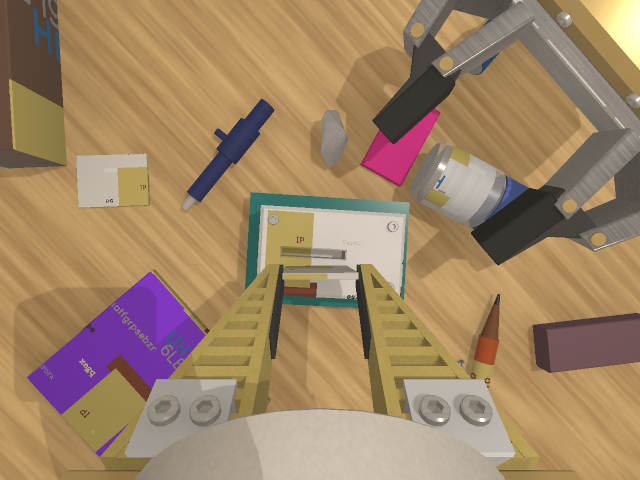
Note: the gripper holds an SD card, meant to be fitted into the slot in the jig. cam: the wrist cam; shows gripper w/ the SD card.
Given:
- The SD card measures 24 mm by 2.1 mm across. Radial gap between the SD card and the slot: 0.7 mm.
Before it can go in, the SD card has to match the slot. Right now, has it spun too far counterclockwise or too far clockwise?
counterclockwise
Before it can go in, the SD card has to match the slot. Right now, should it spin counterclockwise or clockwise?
clockwise
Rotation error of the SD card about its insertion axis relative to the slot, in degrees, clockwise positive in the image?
-3
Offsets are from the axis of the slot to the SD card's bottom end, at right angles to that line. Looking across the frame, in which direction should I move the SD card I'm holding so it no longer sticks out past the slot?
To the left.
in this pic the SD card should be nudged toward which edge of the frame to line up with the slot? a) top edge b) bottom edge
a
